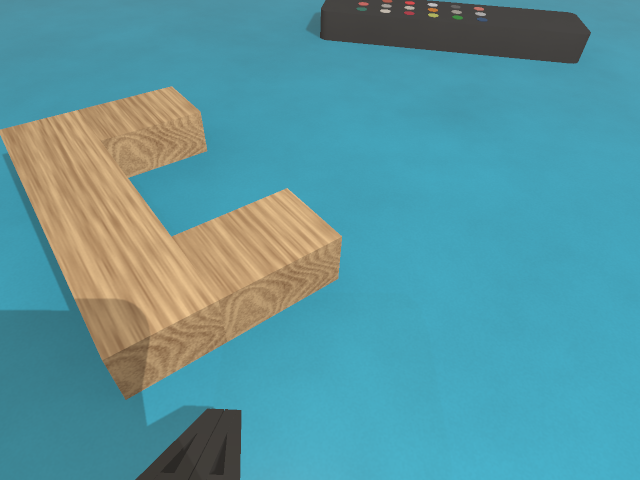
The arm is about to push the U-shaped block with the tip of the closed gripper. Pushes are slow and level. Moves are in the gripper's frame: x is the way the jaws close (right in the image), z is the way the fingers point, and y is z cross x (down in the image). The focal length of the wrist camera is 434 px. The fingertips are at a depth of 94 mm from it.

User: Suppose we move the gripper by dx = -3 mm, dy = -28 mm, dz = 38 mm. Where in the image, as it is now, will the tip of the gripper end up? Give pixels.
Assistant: [243, 273]

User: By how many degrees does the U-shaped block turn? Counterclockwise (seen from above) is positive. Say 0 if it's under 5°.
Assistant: 8
